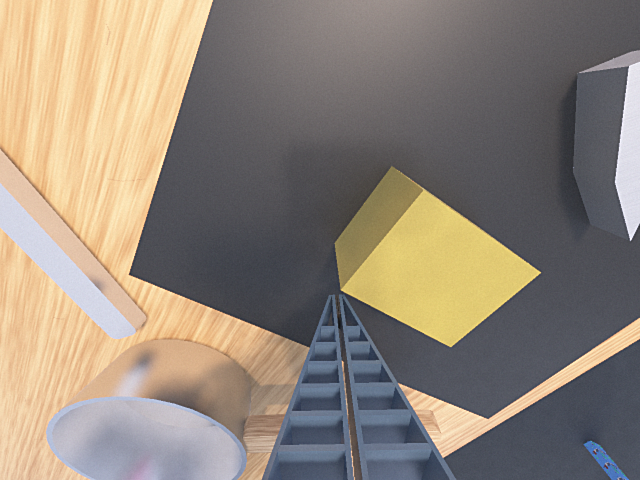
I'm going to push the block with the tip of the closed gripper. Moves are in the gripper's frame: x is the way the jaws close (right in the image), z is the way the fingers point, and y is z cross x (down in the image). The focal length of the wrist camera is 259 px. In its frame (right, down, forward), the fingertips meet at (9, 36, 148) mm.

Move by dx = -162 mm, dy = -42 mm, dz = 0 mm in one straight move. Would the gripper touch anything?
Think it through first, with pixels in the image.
Path of the gripper's tip: (336, 302) to (13, 240)
Height above the table: 26 mm to 26 mm
Nothing is in the way.
Answer: No

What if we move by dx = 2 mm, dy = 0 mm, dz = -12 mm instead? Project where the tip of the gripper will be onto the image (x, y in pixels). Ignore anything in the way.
(342, 317)

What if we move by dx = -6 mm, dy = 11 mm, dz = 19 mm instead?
(324, 296)
